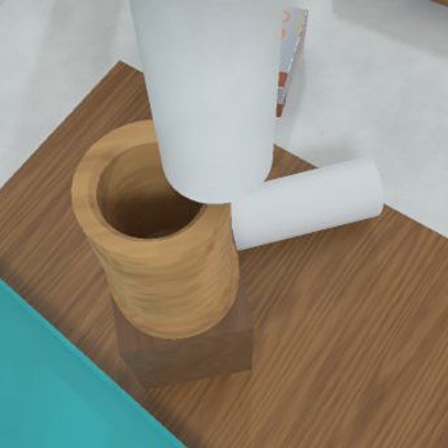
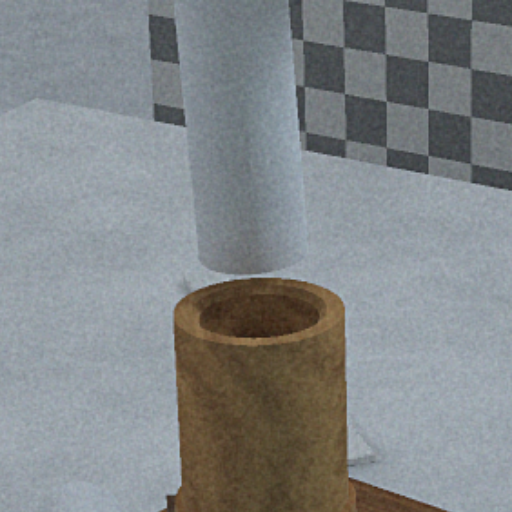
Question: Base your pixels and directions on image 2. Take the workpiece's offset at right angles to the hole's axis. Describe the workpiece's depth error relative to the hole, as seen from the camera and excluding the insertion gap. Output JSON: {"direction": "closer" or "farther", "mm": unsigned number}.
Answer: {"direction": "farther", "mm": 19.4}
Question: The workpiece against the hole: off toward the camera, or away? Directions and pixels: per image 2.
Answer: away
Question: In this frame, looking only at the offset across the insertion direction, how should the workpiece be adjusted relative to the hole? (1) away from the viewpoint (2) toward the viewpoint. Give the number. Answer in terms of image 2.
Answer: 2
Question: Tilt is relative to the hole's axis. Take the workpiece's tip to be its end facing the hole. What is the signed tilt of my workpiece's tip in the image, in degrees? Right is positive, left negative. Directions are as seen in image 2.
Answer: 3°
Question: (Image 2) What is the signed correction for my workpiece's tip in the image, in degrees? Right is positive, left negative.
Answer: -3°
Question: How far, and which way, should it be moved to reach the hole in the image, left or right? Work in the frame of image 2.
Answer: 0.8 mm right
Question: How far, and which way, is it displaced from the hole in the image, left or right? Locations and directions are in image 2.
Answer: 0.8 mm left
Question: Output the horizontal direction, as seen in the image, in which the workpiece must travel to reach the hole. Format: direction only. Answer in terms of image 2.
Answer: right
